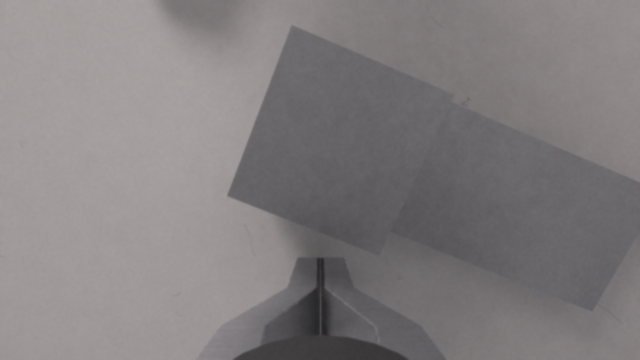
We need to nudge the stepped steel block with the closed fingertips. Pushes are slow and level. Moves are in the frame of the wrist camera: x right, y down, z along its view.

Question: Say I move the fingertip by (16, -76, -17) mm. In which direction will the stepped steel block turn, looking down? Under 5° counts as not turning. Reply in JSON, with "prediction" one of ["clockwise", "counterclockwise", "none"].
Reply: {"prediction": "clockwise"}
